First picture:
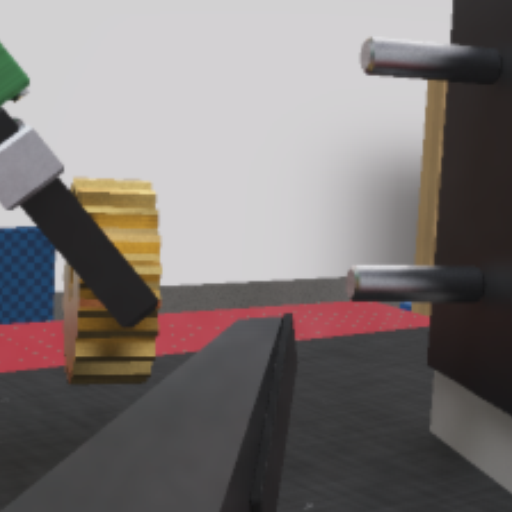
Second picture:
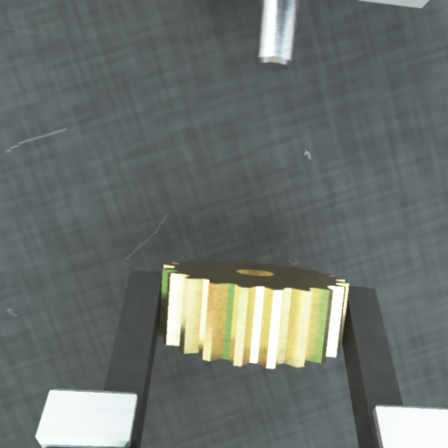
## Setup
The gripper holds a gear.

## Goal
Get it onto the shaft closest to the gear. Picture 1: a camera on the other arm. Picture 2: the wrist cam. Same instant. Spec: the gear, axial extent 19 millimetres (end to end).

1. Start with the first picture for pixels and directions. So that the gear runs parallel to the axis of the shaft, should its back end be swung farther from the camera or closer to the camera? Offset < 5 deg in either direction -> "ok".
ok
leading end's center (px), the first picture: (145, 281)
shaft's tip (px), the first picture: (350, 283)
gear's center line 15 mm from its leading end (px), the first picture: (87, 280)
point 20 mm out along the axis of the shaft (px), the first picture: (282, 282)
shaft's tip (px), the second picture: (273, 67)
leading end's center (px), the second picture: (255, 272)
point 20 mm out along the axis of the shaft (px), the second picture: (266, 141)
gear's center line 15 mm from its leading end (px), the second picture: (251, 322)
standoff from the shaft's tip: 57.4 mm
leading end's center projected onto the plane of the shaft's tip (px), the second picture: (273, 67)
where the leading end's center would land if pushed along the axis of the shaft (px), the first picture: (350, 283)
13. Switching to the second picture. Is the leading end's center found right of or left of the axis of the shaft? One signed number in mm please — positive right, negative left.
0.1
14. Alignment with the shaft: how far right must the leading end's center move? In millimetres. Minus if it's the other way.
-0.1
